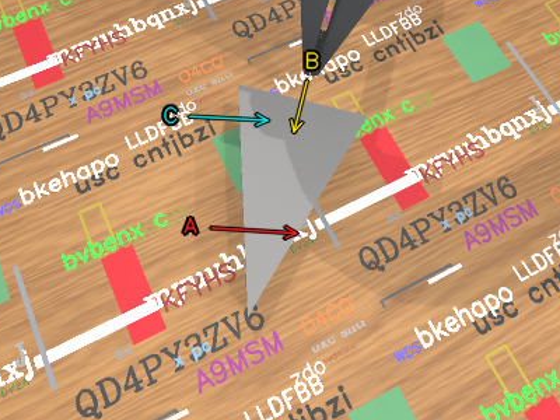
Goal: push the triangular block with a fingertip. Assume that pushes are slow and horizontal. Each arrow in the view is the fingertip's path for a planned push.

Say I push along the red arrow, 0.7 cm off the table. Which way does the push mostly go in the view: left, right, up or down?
right

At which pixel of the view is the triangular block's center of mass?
(281, 178)

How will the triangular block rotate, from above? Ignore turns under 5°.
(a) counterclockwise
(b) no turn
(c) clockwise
a
